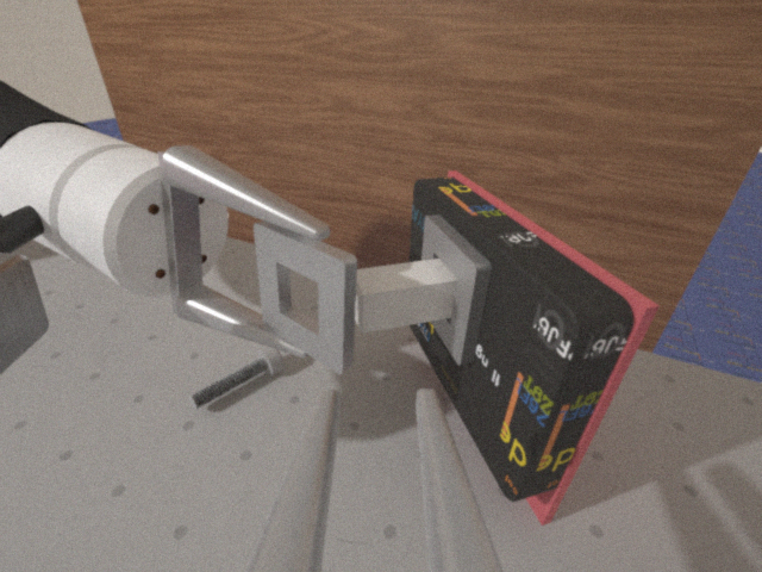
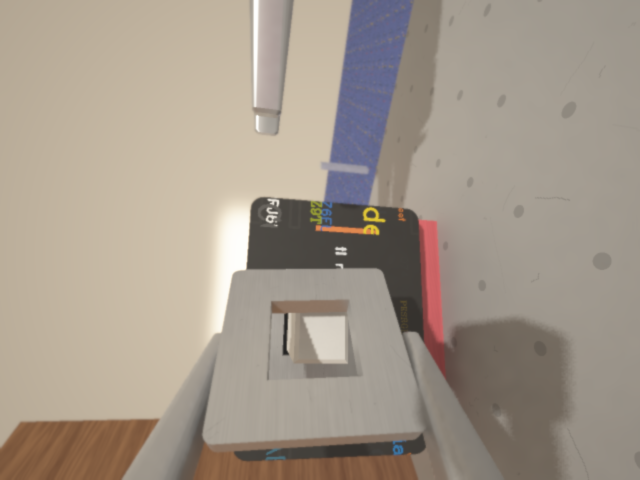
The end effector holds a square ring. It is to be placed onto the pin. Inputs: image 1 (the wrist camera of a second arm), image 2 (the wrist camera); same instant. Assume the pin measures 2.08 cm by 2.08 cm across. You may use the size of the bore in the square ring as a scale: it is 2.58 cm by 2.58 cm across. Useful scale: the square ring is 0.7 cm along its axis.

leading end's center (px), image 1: (309, 292)
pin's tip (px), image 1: (353, 301)
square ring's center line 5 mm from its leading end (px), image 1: (301, 297)
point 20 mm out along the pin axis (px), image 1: (309, 308)
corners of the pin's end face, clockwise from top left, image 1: (349, 275), (358, 296), (358, 328), (350, 306)
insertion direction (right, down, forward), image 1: [0.96, -0.14, 0.25]
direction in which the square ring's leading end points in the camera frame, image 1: [0.62, -0.35, 0.70]
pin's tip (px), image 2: (322, 335)
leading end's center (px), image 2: (311, 347)
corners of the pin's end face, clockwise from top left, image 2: (300, 310), (345, 312), (344, 359), (298, 359)
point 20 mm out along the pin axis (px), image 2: (333, 339)
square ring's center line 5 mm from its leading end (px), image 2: (312, 338)
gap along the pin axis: 19 mm
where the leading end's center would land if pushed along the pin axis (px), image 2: (305, 341)
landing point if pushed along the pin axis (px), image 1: (352, 286)
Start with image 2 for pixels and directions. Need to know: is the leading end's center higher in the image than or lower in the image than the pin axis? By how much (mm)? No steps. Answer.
2 mm lower
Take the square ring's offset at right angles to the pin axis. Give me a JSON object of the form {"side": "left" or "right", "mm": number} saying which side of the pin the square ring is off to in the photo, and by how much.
{"side": "left", "mm": 7}
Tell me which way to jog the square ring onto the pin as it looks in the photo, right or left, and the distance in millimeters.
Right, 7 millimeters
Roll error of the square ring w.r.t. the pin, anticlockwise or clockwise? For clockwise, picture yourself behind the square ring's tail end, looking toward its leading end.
anticlockwise
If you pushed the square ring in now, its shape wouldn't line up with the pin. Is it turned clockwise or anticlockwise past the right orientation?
It's turned anticlockwise past it.
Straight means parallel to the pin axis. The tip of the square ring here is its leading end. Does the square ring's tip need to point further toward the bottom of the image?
No
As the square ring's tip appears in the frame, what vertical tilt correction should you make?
Tip tilted up
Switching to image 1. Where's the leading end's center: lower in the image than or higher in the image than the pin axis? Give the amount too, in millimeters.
7 mm higher
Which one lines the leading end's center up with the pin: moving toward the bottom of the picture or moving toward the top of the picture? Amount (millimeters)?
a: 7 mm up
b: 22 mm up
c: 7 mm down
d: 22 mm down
c
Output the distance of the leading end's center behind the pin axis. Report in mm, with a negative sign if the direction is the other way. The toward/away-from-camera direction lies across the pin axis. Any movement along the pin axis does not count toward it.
-2
